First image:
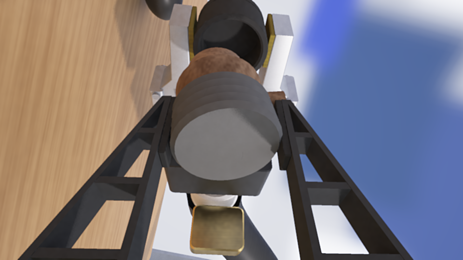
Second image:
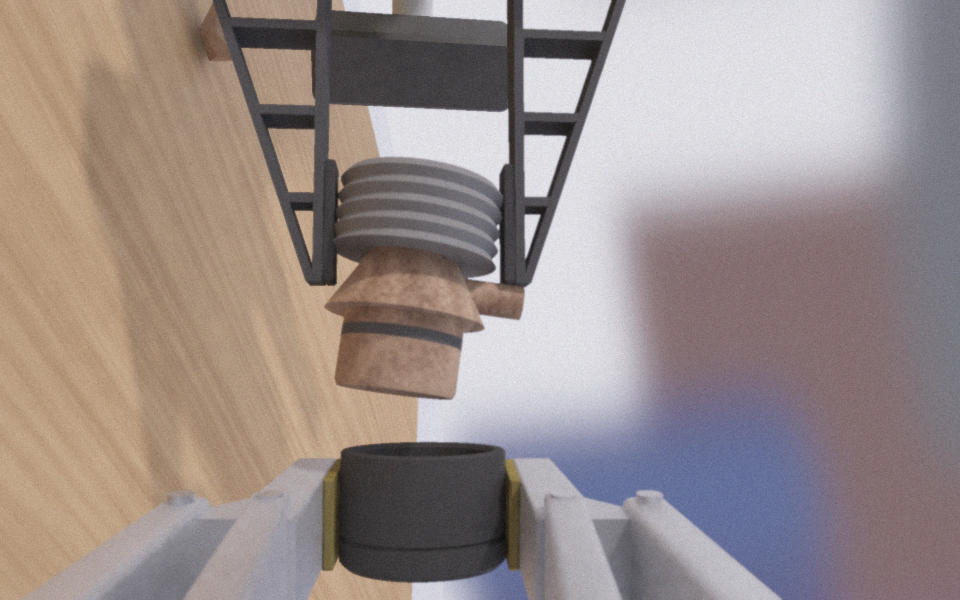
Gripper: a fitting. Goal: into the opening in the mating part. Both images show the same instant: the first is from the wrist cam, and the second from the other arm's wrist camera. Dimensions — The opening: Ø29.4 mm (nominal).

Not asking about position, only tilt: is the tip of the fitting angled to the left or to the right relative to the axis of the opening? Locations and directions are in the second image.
Left

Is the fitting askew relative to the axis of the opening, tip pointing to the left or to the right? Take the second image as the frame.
Left

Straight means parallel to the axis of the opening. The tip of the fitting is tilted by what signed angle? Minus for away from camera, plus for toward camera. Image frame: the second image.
+4°

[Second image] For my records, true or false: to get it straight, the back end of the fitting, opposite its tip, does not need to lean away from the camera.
True

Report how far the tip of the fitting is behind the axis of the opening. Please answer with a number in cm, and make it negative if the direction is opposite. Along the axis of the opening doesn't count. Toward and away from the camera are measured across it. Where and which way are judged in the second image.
-0.4
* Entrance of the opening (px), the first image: [230, 50]
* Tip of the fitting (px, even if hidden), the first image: [215, 73]
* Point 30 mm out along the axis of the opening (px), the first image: [229, 90]
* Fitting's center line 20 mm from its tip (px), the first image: [220, 99]
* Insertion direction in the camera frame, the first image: [0.01, -0.74, 0.67]
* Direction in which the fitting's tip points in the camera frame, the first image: [-0.13, -0.69, 0.72]
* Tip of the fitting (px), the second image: [394, 392]
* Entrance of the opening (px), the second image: [423, 448]
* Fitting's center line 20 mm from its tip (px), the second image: [407, 301]
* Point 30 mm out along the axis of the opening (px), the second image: [423, 312]
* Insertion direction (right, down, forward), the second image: [0.00, 0.99, -0.11]
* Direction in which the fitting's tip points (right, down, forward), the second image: [-0.12, 0.97, -0.19]
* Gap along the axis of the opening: 1.2 cm
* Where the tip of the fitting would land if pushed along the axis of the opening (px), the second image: [394, 451]
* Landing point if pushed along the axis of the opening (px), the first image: [217, 58]

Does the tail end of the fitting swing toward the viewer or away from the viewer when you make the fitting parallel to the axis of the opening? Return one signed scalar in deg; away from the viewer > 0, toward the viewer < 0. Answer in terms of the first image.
5
